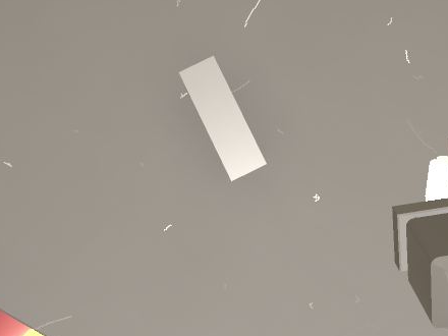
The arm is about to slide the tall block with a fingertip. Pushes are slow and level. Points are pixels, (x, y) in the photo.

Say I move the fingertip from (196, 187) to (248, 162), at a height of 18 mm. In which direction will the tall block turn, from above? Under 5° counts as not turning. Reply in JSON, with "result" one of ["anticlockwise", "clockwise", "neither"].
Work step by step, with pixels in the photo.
In the photo, it goes mostly right.
The center of mass is at (223, 120).
The push's line passes below the center of mass.
Pushing right, below the center of mass, turns it counterclockwise.
Answer: {"result": "anticlockwise"}
